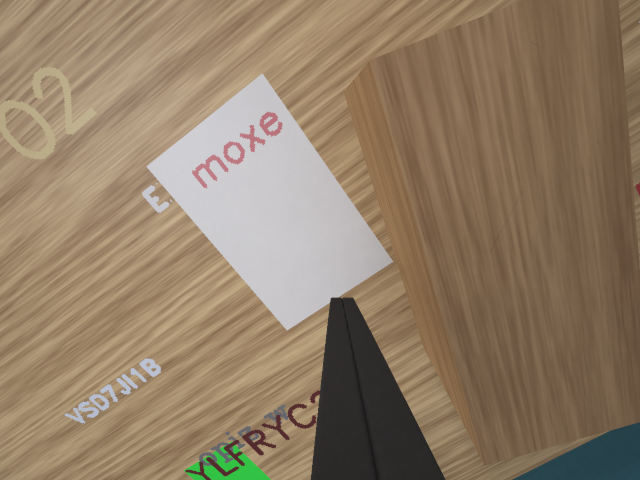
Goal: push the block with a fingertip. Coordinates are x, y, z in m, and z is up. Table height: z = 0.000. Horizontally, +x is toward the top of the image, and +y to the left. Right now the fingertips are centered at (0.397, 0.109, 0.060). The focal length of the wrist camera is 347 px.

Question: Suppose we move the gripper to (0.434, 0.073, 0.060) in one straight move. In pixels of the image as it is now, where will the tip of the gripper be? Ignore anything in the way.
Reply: (450, 208)

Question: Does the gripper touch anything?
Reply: Yes

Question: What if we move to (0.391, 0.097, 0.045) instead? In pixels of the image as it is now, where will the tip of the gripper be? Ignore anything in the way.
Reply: (366, 304)
